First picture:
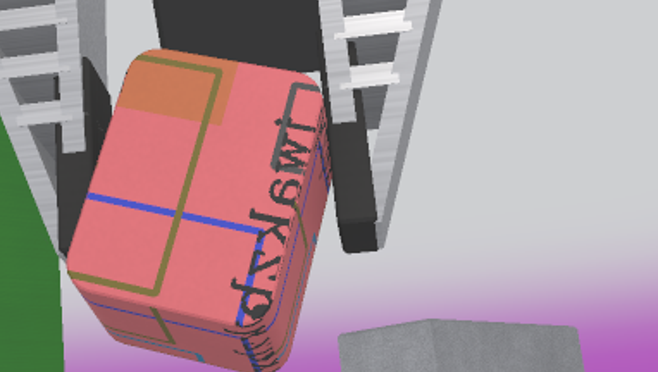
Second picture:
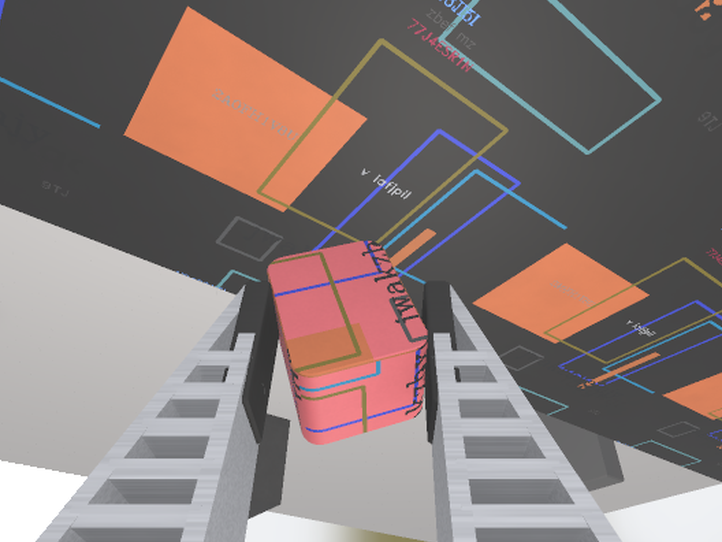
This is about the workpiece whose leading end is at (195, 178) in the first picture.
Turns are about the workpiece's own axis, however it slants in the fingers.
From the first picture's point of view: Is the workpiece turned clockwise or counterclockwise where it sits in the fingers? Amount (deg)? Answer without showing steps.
clockwise, 18°
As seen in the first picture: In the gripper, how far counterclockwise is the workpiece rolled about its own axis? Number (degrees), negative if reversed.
-18
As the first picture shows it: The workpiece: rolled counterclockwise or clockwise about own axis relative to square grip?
clockwise
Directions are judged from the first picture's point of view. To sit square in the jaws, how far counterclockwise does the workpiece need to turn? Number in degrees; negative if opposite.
+18
